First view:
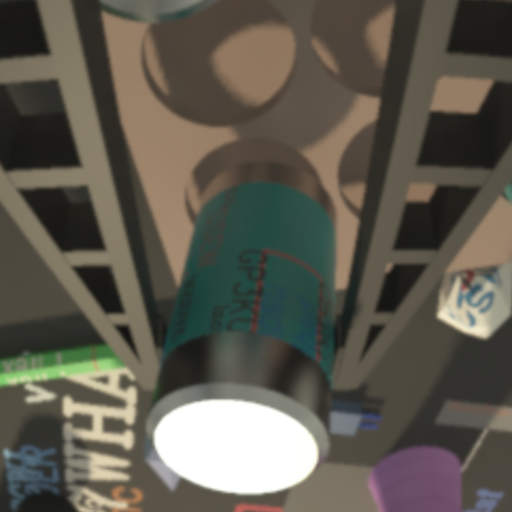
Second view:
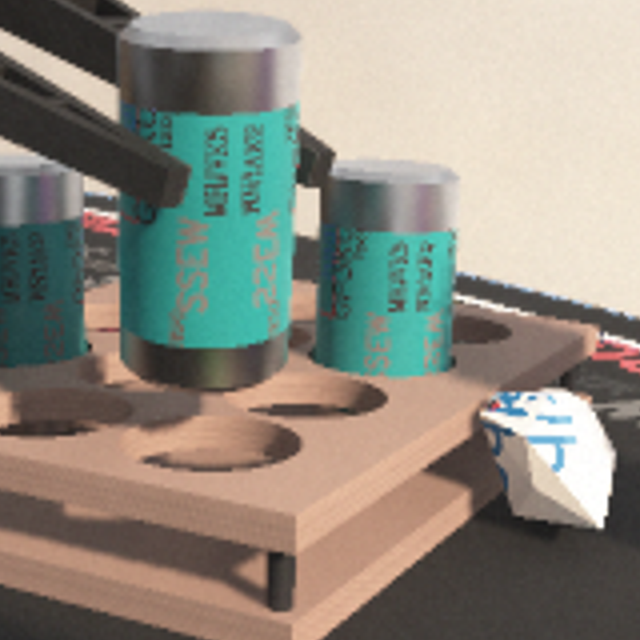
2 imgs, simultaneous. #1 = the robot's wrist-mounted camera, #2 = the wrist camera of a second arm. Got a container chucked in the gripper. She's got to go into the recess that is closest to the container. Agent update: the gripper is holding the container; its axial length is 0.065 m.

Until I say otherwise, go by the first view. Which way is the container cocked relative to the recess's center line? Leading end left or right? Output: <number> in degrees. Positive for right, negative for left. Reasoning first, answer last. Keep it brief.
Leading end at (268, 213)
50 mm back along its center line: (245, 382)
If it were straight, that would be at (274, 363)
The difference has a component of 30.4 px left
At about 5.56 px/mm, that's 30.4 / 5.56 = 5.5 mm
Its rear end leans asin(5.5 / 50) = 6° that way, so its leading end points right
So: 6

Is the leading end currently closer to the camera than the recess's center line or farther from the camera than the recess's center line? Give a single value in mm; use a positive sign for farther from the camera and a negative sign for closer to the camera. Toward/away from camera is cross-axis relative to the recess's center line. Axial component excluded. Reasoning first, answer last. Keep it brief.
The first view: leading end at (268, 213), recess at (254, 200)
The second view: leading end at (204, 363), recess at (210, 441)
Let g be the gap along the axis, d the offset away from the first view's camera, and s the offset to the right in the first view
s ≈ 3.3 mm
In the first view it looks 3.0 mm out along the axis: 0.51 g + 0.86 d - 0.02 s = 3.0
In the second view it looks 14.8 mm out along the axis: 0.95 g - 0.2 d + 0.23 s = 14.8
Solving: g = 13.8 mm, d = -4.6 mm
So: -4.6

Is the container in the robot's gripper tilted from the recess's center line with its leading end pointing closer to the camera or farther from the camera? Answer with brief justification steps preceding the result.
If it were straight, the container would be seen about 32° from end-on
It's seen about 38° from end-on
Its rear end leans 38 - 32 = 6° farther from the camera, so its leading end points closer to the camera
So: Closer
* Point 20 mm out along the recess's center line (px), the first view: (255, 245)
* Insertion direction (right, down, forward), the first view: [0.01, -0.68, 0.73]
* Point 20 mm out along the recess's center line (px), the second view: (211, 338)
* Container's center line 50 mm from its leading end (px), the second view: (209, 105)
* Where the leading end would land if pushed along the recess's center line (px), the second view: (203, 432)
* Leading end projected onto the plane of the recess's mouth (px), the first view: (267, 184)

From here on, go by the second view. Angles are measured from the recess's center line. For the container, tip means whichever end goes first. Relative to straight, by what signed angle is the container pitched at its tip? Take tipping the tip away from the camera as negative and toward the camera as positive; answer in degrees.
-9°

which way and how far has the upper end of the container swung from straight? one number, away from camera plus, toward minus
-9°

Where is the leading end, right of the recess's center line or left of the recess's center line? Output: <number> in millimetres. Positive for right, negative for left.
-1.3

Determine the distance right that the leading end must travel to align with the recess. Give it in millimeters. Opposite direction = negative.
1.3
